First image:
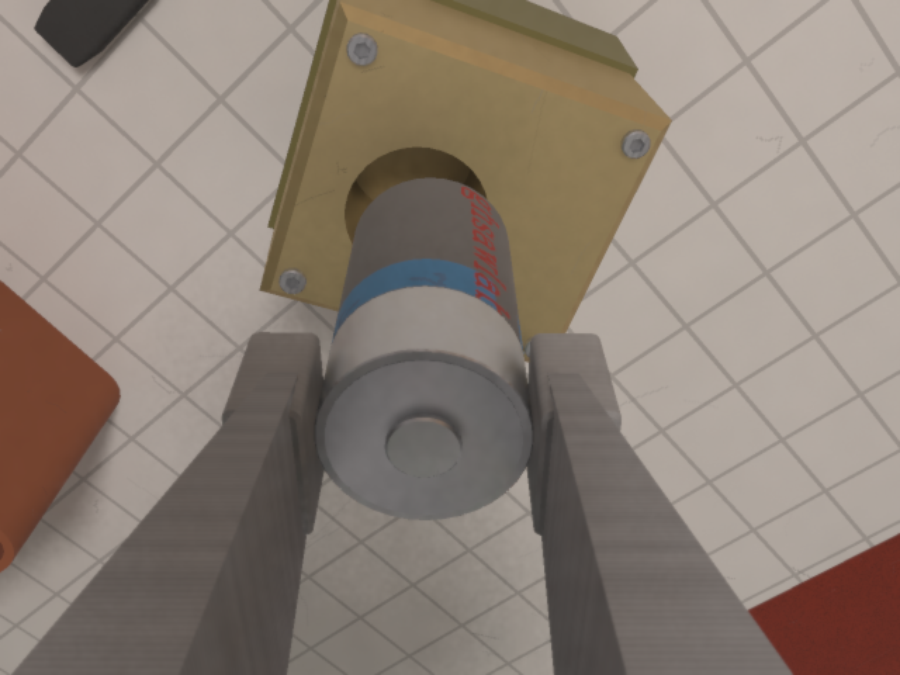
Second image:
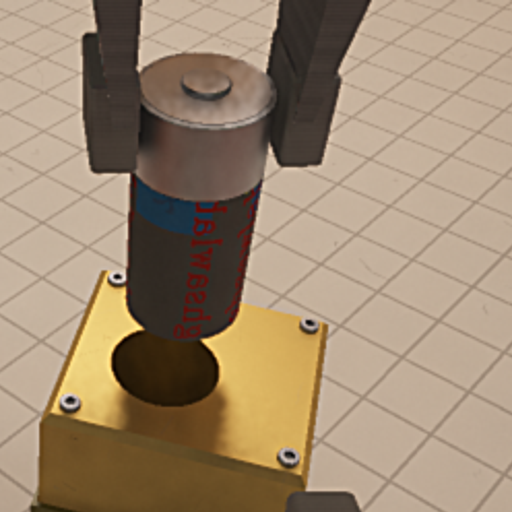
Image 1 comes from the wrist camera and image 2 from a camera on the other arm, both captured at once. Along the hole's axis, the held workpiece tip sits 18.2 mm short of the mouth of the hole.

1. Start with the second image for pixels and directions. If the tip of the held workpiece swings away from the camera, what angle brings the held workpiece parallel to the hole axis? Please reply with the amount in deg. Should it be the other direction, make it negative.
-1.4
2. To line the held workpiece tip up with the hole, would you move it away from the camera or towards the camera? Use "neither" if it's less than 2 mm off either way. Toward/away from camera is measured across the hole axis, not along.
Towards
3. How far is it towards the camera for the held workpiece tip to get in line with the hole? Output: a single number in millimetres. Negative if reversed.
2.4
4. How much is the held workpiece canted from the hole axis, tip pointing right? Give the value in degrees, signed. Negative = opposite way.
3.9
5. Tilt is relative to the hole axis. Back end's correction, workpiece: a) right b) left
a
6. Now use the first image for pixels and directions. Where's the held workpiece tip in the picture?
(431, 250)
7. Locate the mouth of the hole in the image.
(417, 216)
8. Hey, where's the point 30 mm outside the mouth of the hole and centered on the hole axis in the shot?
(424, 296)
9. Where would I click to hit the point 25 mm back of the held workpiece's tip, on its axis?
(428, 329)
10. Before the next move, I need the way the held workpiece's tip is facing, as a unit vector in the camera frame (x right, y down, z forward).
[0.00, -0.54, 0.84]
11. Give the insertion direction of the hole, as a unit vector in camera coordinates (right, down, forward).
[-0.07, -0.54, 0.84]
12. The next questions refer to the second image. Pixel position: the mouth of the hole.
(165, 365)
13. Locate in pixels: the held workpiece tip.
(182, 302)
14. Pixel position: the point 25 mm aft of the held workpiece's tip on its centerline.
(192, 207)
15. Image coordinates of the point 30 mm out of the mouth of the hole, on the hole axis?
(184, 266)
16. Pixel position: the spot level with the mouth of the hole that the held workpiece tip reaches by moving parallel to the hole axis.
(170, 359)
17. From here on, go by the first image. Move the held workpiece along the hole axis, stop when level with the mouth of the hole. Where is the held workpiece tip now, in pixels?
(426, 206)
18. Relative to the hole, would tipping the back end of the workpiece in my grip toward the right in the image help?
Yes
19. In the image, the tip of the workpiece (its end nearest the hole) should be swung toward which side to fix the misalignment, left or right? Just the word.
left
